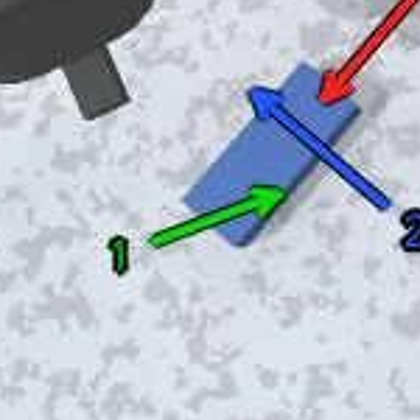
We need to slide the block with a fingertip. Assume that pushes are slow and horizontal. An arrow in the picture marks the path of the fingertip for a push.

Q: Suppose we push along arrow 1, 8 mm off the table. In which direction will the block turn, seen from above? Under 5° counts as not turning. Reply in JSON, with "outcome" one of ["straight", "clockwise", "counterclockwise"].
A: {"outcome": "counterclockwise"}
